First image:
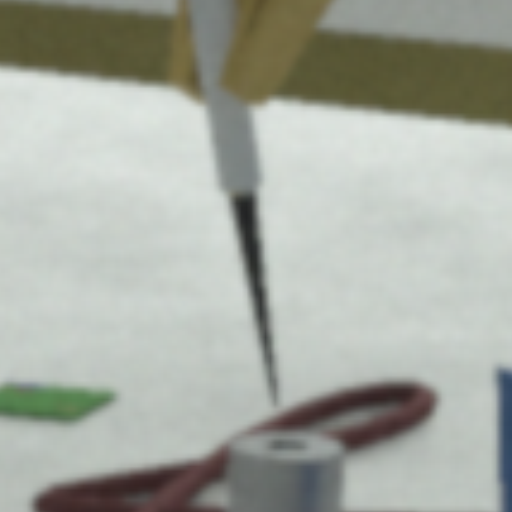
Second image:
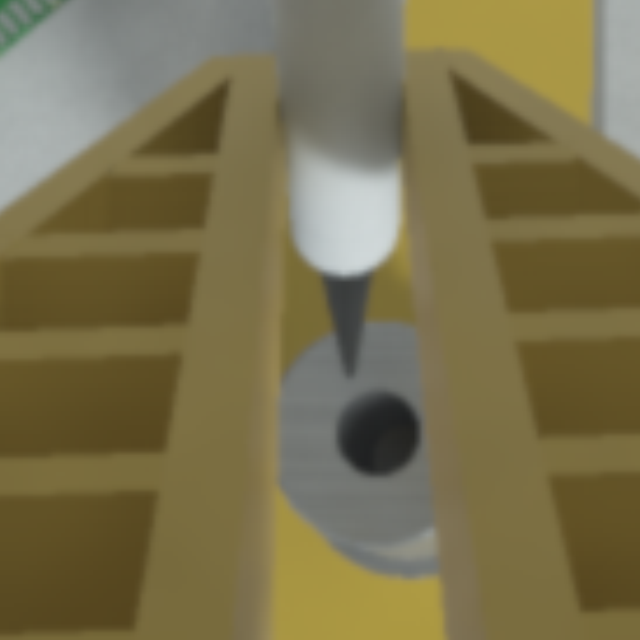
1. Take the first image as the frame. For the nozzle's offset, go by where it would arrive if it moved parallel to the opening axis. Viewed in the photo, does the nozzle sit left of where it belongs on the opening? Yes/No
Yes
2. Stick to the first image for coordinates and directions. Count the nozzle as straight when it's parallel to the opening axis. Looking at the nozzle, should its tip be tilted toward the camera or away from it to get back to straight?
toward
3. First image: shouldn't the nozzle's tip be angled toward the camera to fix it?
yes
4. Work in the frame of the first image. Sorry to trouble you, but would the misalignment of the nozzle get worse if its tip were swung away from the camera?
Yes
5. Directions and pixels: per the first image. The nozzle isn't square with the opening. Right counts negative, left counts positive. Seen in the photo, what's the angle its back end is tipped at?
11°
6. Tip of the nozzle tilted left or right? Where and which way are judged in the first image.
Right
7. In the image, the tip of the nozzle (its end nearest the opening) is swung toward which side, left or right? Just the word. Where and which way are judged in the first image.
right
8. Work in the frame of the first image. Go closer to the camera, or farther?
Farther.
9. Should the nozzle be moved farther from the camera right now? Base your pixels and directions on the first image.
Yes
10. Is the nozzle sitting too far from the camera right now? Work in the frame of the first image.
No
